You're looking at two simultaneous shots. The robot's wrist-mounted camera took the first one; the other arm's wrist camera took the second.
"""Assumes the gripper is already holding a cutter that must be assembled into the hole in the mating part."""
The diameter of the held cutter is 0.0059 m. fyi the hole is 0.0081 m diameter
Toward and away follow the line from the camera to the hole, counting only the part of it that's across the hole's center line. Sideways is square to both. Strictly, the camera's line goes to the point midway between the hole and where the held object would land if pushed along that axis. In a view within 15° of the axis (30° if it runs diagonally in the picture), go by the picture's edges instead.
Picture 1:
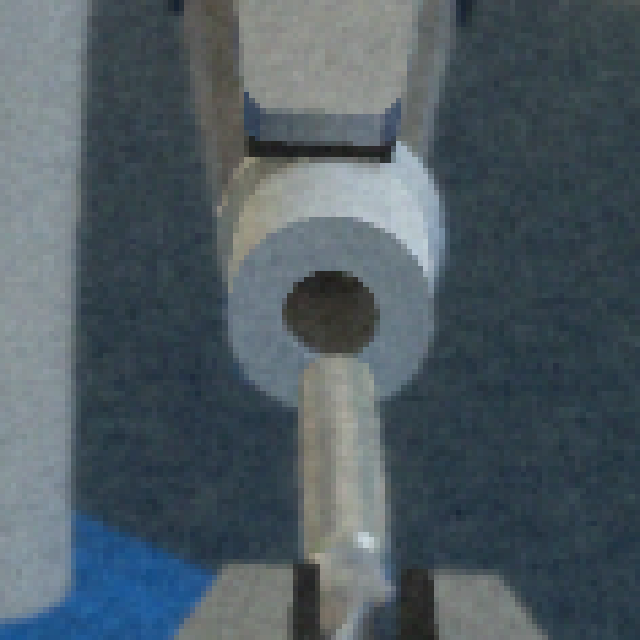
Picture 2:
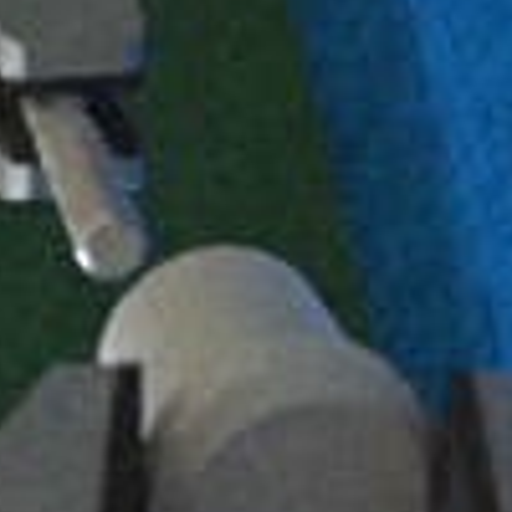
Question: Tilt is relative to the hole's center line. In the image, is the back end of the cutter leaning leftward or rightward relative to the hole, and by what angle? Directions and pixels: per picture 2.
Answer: Rightward, 2°
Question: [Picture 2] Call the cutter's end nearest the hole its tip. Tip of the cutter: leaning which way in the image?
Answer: Left
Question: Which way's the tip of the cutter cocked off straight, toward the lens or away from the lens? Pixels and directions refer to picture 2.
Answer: Toward
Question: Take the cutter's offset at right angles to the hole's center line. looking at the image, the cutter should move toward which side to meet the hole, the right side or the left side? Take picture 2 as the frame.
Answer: the right side
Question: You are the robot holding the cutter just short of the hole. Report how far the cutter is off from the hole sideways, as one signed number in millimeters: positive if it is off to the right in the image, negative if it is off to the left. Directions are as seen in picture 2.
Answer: -2.6 mm
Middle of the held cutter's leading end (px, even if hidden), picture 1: (336, 386)
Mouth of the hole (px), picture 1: (330, 316)
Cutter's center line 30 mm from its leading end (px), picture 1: (348, 592)
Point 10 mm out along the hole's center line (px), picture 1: (330, 362)
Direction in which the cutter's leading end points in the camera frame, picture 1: [0.00, -0.57, 0.82]
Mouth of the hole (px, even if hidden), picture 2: (213, 355)
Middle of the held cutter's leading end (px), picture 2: (113, 248)
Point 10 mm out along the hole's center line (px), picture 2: (181, 300)
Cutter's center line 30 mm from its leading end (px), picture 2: (63, 130)
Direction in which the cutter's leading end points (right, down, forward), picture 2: [0.19, 0.47, -0.86]
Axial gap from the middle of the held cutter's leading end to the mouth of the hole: 21.7 mm
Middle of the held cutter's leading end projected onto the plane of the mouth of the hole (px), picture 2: (177, 363)
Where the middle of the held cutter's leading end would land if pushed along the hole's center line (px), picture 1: (335, 285)
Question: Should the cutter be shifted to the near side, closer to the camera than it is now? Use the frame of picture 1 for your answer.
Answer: No
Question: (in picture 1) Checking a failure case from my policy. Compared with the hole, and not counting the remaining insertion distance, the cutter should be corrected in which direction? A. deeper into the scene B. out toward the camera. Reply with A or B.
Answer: A
